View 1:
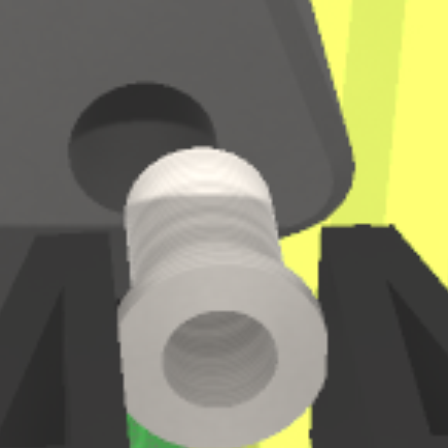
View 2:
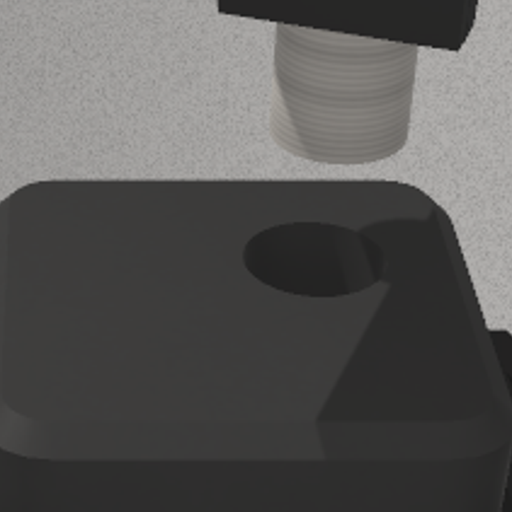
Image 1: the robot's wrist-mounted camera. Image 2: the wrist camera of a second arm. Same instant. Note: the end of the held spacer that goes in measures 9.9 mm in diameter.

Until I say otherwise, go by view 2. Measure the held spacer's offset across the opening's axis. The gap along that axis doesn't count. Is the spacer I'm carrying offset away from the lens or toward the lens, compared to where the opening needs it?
It's offset away from the lens.
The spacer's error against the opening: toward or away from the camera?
Away
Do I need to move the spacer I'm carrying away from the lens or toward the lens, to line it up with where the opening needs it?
I need to move it toward the lens.
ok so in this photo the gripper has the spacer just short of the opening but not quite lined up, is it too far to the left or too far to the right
too far to the right
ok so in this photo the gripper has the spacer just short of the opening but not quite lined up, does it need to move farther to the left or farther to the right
farther to the left
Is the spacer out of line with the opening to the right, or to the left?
right
